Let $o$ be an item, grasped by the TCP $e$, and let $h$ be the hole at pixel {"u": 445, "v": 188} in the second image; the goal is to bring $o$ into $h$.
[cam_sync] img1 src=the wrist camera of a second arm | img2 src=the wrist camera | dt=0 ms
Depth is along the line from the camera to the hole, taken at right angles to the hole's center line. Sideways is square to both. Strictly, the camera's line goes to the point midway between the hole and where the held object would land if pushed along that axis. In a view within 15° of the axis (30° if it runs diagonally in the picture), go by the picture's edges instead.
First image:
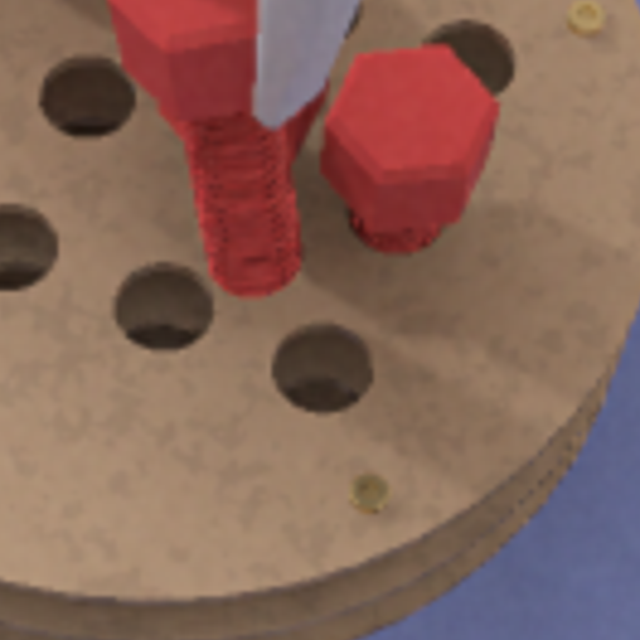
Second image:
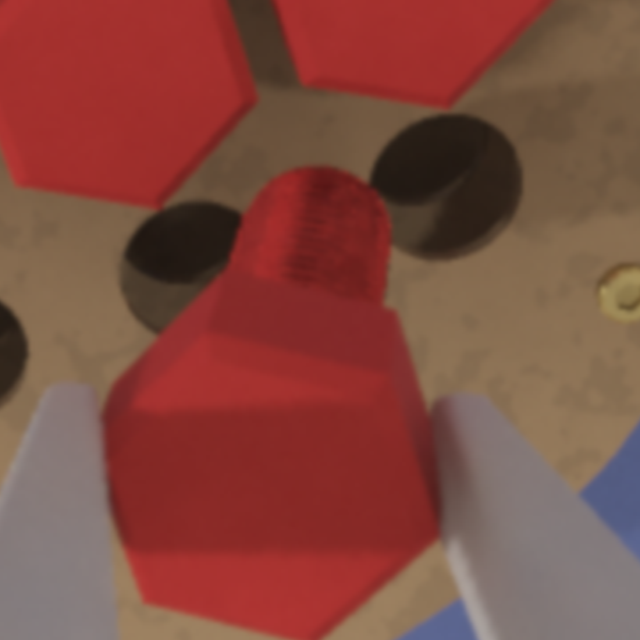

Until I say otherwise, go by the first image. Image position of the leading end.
(256,262)

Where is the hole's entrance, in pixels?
(322,367)

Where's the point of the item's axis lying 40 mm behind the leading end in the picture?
(214,22)

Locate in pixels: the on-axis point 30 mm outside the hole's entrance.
(338,238)

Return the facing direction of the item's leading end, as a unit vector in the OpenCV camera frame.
[0.16, 0.44, 0.88]

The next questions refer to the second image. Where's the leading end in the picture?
(317,233)

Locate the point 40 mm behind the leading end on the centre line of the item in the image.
(271,449)

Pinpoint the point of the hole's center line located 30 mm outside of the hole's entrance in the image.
(525,327)

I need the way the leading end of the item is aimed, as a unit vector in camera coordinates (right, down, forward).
[0.20, -0.41, 0.89]

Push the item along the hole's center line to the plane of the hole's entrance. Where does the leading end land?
(299,187)

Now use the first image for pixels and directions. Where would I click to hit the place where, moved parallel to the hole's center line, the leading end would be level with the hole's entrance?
(253,308)

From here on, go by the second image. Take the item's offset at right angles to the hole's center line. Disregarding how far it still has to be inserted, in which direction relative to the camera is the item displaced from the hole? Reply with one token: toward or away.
toward

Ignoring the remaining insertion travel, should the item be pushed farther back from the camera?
Yes.

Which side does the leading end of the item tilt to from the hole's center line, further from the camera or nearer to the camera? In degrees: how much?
Further, 6°

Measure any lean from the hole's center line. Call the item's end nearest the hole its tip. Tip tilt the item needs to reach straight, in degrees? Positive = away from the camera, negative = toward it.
-6°

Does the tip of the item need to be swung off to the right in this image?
No.

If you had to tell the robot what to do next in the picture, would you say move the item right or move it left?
I'd say move it right.

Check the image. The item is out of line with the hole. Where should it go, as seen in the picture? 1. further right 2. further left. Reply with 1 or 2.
1

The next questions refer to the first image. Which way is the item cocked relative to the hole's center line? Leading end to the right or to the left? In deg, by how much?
Right, 9°

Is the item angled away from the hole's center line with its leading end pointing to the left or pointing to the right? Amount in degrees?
Right, 9°
